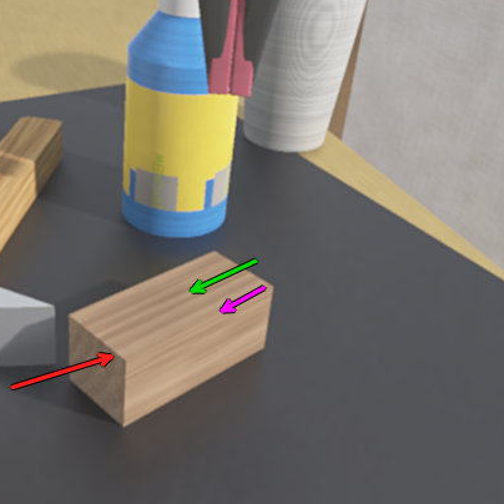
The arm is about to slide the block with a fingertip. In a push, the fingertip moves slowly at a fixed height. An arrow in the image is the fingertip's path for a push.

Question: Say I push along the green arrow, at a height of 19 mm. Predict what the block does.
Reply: It slides, and turns counterclockwise by about 15° (seen from above).
